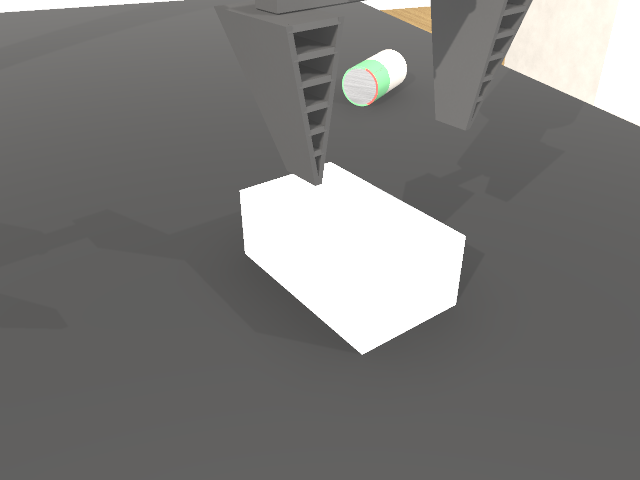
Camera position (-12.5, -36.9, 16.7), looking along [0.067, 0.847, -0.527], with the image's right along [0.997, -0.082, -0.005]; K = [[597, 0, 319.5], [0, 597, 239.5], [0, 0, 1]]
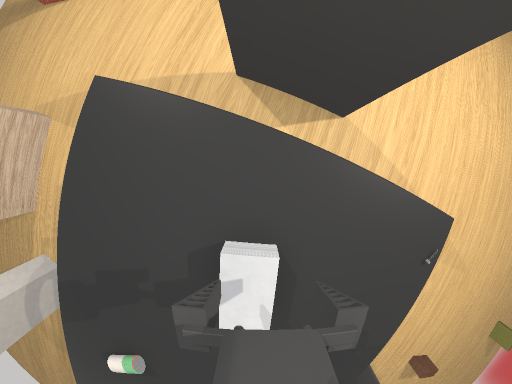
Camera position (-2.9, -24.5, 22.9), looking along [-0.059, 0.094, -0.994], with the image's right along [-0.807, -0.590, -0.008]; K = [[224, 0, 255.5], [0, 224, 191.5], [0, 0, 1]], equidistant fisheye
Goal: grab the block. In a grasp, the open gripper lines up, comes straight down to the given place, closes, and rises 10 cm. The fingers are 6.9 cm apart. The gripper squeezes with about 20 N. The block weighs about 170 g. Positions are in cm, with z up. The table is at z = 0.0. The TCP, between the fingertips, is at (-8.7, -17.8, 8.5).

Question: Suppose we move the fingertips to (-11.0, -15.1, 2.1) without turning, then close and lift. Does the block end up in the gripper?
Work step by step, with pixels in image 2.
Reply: Open fingertips: (234, 285) and (299, 286)
Their height above the table: 2.1 cm
Way in: a finger hits the block at (232, 287).
Answer: No.

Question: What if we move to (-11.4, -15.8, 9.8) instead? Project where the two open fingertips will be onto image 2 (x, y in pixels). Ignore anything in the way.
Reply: (234, 332) and (325, 330)

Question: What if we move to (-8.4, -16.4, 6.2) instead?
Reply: (213, 283) and (294, 285)

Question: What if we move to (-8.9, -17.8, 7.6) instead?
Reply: (224, 283) and (312, 284)

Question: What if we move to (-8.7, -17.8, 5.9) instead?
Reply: (225, 272) and (306, 274)

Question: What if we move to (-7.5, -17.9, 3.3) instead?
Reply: (219, 252) and (293, 254)

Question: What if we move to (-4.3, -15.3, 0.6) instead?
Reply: (186, 243) and (249, 247)

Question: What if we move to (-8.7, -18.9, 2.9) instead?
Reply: (236, 250) and (307, 251)

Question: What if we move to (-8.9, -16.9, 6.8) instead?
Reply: (220, 286) and (304, 287)
